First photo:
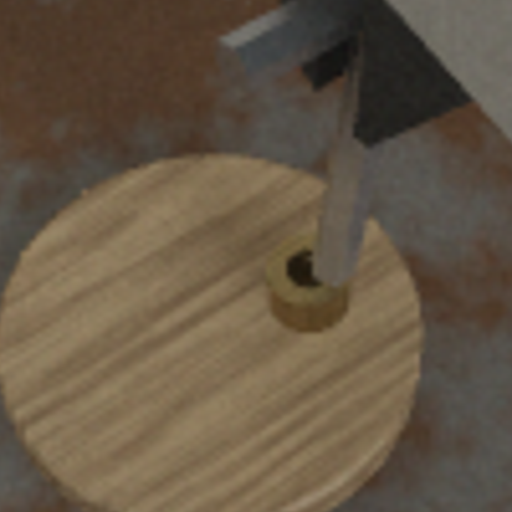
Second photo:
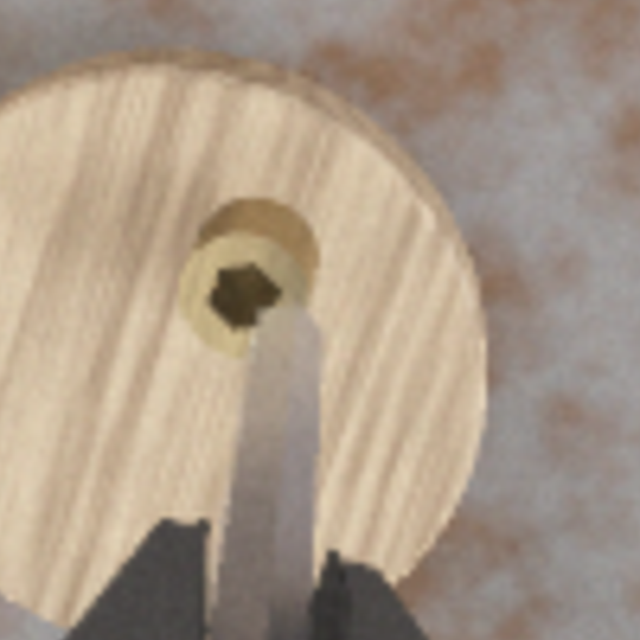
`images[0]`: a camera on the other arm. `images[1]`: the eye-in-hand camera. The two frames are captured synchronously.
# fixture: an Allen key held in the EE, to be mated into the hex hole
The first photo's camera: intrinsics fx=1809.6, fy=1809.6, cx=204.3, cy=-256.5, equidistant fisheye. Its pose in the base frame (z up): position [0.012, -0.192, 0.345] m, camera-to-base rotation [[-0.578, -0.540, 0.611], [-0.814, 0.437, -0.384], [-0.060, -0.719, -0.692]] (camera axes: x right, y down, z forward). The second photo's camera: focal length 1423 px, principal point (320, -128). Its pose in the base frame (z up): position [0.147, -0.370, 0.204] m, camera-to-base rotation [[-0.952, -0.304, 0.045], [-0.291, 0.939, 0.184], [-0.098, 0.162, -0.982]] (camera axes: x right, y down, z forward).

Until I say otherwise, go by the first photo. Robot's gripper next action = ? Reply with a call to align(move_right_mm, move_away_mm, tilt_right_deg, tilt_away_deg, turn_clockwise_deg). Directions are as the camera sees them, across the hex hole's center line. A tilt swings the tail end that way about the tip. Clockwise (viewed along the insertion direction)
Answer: align(-4.3, 4.2, -6, -1, 0)

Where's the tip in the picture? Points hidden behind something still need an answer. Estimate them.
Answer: (332, 267)

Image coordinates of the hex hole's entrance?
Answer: (308, 268)

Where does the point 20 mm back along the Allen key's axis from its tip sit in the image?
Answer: (344, 209)

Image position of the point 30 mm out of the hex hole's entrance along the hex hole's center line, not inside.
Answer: (306, 184)

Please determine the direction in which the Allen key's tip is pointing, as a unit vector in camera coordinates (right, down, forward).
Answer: [-0.05, 0.73, 0.68]

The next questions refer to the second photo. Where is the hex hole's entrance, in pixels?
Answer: (243, 297)

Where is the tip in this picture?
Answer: (286, 336)

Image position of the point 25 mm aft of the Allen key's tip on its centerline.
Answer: (274, 444)

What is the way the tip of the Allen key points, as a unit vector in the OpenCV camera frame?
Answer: [0.02, -0.08, 1.00]

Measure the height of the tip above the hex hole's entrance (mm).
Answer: 7.5

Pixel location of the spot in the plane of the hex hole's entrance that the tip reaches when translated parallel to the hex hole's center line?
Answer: (294, 305)

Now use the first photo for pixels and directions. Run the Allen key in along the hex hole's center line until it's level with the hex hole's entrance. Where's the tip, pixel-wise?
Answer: (332, 287)
